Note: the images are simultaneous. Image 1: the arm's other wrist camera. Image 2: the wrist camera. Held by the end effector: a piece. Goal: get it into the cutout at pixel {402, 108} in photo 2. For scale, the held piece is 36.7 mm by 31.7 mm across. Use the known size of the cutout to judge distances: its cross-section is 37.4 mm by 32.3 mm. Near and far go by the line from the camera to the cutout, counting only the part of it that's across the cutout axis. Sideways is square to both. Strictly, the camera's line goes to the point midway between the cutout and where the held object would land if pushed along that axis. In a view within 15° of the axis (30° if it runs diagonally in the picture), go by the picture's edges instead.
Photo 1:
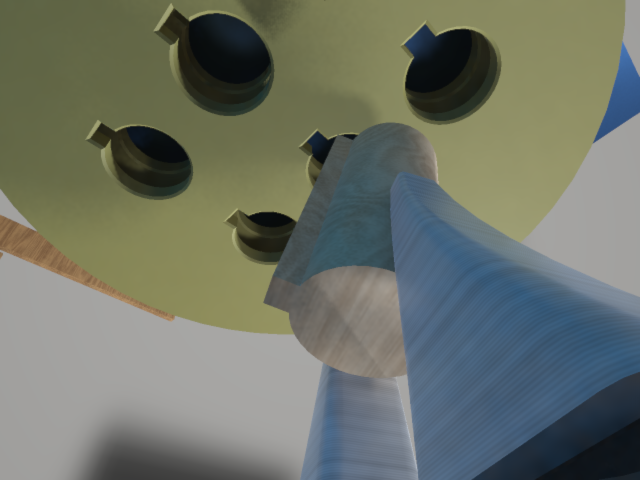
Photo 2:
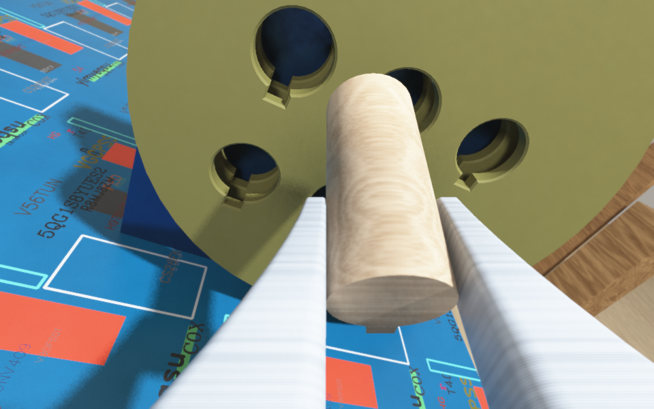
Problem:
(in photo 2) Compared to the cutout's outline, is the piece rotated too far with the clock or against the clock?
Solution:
against
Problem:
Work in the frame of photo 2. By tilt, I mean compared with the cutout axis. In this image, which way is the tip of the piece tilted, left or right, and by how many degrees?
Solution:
Right, 9 degrees
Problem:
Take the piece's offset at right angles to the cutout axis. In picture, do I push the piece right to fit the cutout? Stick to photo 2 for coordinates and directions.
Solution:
Yes
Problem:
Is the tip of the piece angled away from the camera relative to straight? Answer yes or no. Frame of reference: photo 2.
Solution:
no
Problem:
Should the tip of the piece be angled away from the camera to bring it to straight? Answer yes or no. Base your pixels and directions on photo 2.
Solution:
yes
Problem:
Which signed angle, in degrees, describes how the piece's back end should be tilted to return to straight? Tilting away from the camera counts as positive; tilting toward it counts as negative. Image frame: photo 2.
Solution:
-13°
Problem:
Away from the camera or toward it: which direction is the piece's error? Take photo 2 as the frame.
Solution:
Toward the camera.
